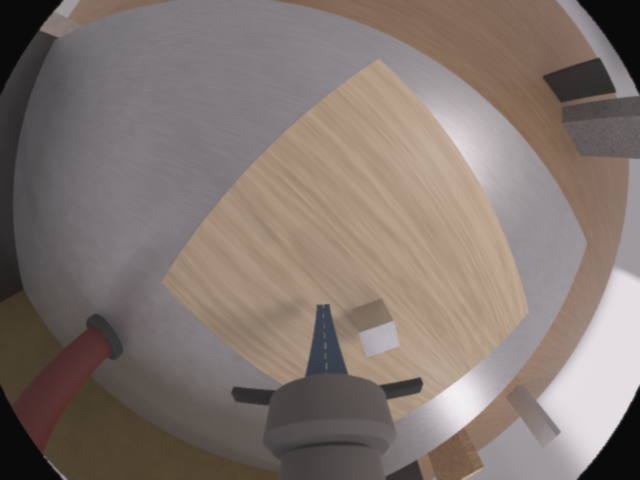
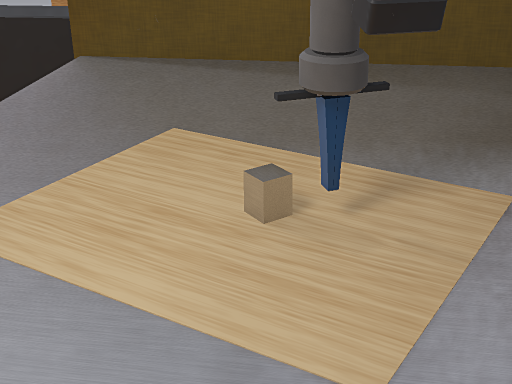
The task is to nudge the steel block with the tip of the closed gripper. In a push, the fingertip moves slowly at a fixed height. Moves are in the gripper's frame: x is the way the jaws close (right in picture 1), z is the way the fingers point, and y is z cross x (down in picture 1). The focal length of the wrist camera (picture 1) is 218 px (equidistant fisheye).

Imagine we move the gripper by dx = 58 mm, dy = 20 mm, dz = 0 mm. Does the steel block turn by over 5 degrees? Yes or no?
Yes

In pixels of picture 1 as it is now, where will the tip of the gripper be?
(387, 324)
